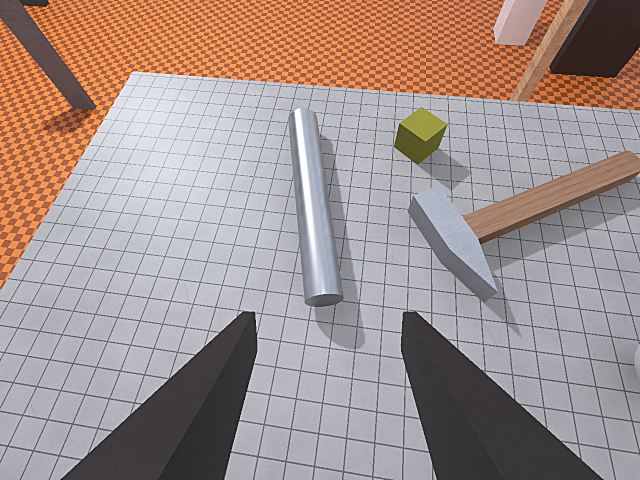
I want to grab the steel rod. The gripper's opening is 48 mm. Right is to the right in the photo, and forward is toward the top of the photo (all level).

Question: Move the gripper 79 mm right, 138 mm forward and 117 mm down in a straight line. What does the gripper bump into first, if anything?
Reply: Nothing
